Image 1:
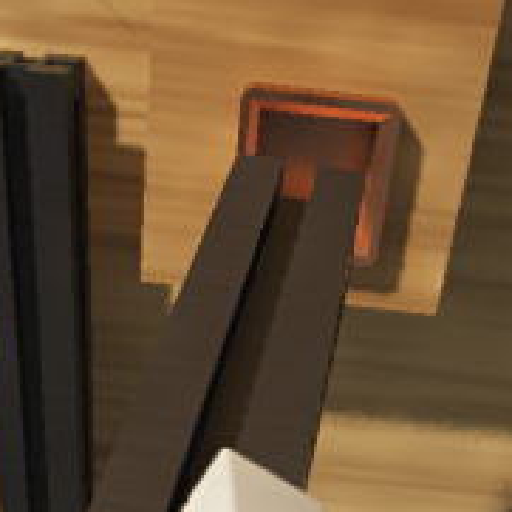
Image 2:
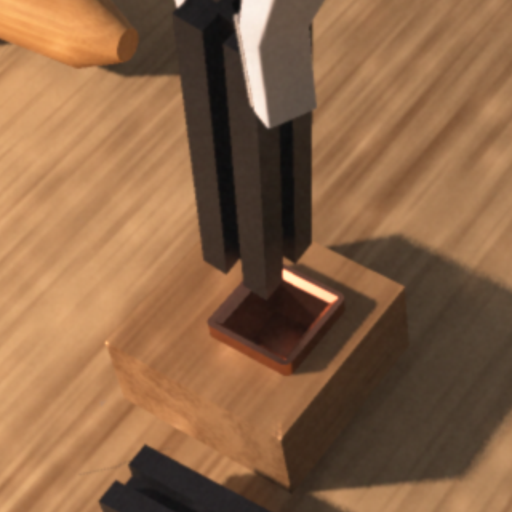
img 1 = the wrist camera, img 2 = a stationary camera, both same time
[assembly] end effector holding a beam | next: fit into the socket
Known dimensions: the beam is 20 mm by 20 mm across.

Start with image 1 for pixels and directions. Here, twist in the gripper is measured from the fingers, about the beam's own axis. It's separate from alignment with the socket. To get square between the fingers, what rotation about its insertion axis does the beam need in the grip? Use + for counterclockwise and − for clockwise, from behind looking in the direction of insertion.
-26°
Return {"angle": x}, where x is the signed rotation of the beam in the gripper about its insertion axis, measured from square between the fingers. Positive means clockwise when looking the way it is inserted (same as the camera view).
{"angle": -26}
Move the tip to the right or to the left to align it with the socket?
right
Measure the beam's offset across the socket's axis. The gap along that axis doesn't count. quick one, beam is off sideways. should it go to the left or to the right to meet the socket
to the right
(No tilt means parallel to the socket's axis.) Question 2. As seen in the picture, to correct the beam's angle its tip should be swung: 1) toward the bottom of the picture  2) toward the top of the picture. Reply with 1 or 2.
1
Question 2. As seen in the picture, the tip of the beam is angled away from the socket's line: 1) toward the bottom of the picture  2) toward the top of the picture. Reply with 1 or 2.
2
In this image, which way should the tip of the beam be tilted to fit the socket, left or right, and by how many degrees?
Left, 7 degrees
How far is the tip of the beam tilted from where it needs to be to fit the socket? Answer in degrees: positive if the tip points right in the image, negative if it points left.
+7°
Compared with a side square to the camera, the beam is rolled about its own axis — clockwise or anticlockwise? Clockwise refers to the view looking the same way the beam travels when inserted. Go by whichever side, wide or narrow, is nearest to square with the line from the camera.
anticlockwise
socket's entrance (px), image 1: (311, 181)
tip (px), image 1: (294, 225)
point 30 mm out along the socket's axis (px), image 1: (310, 231)
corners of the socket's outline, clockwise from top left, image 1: (259, 110), (380, 124), (359, 247), (246, 234)
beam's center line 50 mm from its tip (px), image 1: (238, 413)
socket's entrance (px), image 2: (275, 309)
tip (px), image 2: (257, 252)
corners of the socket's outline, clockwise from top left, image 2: (267, 267), (329, 299), (284, 353), (221, 319)
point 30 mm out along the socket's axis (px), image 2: (262, 239)
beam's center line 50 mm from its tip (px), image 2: (251, 149)
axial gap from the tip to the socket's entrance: 28 mm
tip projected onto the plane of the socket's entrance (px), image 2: (270, 316)
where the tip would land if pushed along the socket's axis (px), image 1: (297, 179)
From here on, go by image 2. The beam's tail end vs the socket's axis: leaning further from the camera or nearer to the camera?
nearer
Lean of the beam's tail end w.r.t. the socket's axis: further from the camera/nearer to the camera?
nearer
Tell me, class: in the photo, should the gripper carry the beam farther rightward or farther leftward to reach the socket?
It should carry it farther rightward.
